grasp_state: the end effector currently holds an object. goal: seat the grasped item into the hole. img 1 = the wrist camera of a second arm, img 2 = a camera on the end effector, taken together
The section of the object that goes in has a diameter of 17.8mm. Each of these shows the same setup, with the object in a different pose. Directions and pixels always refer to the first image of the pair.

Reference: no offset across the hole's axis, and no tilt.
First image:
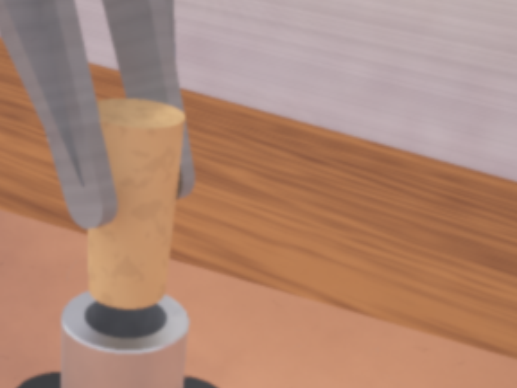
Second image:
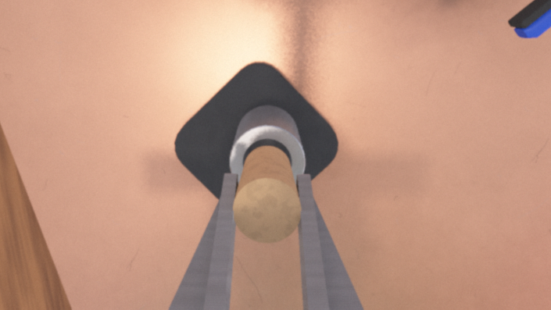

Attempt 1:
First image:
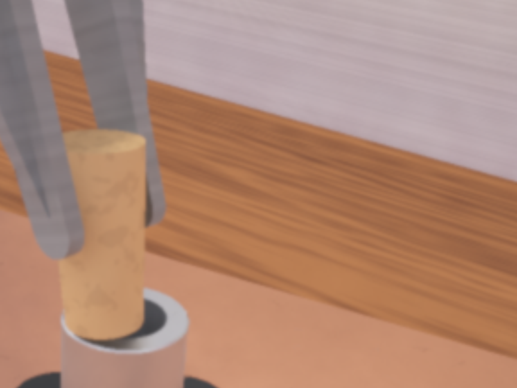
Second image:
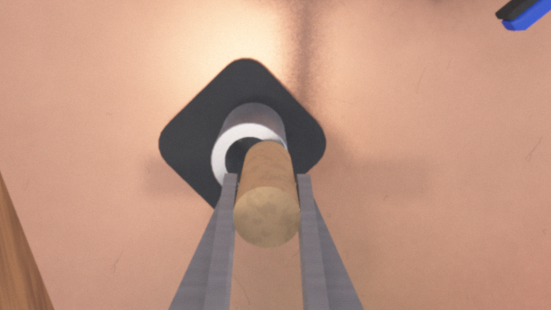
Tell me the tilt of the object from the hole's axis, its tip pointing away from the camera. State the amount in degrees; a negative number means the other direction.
-4

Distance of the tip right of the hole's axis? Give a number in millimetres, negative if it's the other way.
-4.6

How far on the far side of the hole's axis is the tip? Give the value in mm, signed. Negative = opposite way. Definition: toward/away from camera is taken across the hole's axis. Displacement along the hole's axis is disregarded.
-4.5

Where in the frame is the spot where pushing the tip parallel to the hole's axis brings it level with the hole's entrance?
(104, 326)

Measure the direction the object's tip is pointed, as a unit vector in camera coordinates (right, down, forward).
[-0.03, 0.90, 0.43]
